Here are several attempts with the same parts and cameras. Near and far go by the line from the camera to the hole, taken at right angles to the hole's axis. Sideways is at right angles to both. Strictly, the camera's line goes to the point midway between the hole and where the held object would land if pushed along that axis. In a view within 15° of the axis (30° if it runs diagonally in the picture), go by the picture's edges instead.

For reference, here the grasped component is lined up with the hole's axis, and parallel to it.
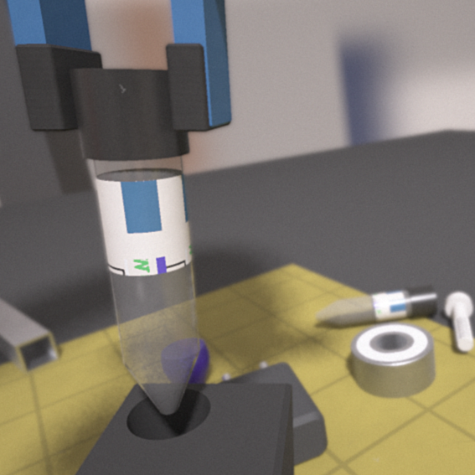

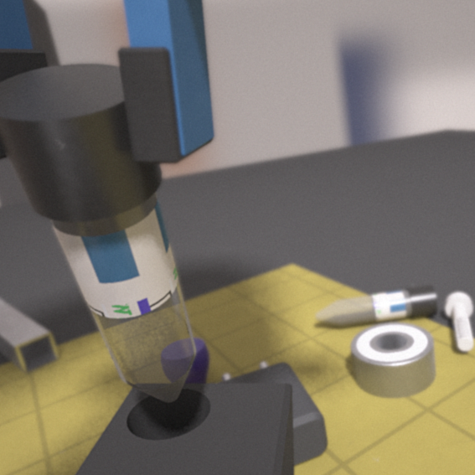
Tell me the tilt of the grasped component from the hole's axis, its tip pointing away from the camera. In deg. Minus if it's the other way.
21

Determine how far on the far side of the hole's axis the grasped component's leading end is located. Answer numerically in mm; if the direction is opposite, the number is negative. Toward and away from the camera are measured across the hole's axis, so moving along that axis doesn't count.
2
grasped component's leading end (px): [170, 394]
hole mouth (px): [169, 412]
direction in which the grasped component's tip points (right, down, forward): [-0.02, 0.76, 0.64]

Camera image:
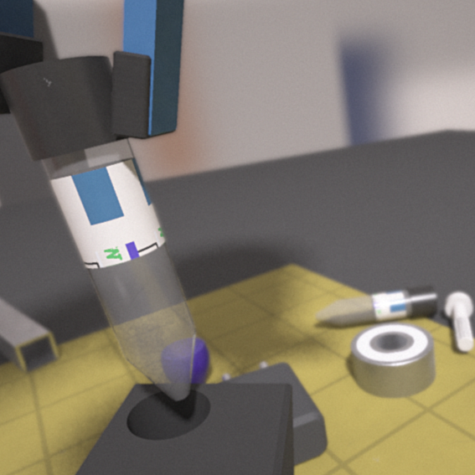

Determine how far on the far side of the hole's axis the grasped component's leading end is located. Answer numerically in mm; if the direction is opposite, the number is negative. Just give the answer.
1
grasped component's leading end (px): [181, 395]
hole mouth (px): [169, 412]
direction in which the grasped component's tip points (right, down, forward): [0.22, 0.93, 0.31]

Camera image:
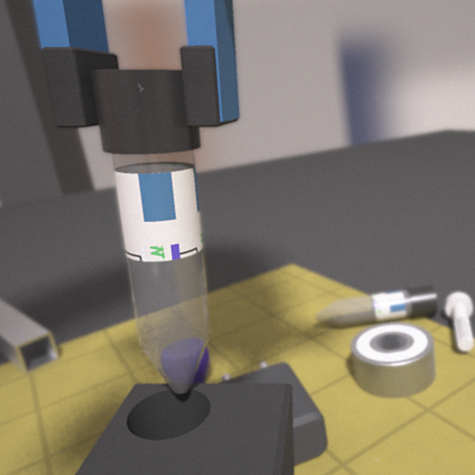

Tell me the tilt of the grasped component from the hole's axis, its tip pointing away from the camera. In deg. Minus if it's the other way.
0

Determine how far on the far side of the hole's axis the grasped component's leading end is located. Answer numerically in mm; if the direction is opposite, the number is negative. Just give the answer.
7
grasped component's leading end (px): [181, 388]
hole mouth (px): [169, 412]
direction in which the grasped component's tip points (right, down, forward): [0.01, 0.95, 0.31]

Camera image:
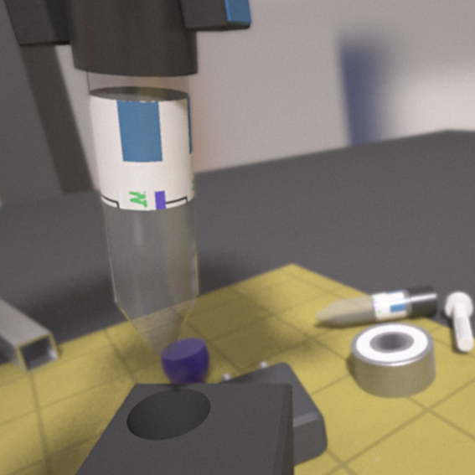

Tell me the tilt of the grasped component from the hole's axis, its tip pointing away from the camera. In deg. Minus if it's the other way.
8

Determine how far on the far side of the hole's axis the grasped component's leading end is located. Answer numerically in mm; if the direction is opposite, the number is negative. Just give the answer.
-1
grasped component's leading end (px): [162, 350]
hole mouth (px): [169, 412]
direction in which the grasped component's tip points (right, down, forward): [-0.08, 0.90, 0.42]
